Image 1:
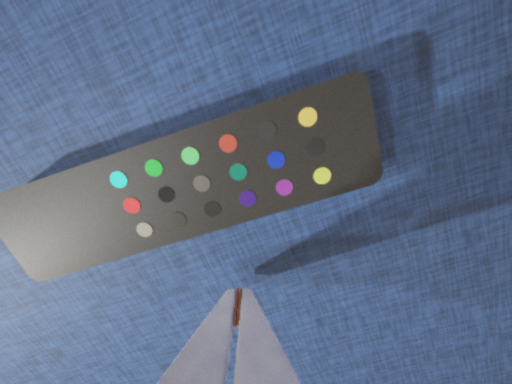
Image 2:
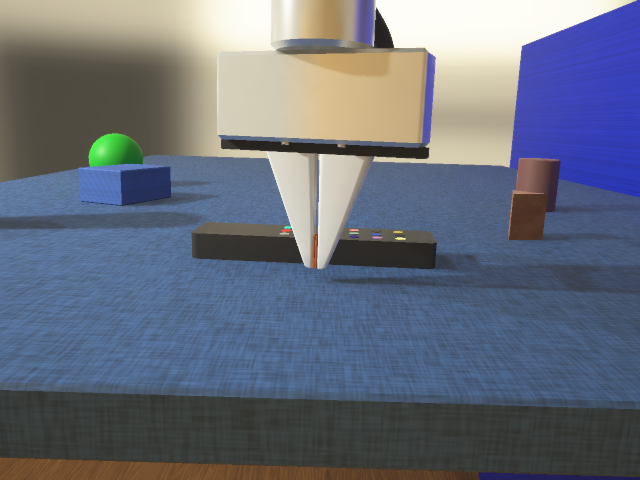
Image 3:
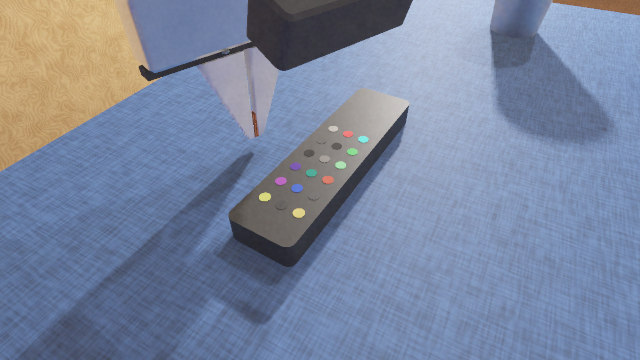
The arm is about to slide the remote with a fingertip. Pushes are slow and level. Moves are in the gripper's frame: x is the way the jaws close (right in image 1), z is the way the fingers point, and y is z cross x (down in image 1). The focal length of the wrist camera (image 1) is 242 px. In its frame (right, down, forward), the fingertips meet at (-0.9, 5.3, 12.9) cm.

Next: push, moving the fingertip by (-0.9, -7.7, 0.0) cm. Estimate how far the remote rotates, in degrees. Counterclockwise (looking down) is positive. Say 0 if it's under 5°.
25

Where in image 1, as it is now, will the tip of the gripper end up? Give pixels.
(214, 145)

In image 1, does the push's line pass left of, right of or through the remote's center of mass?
Right of it
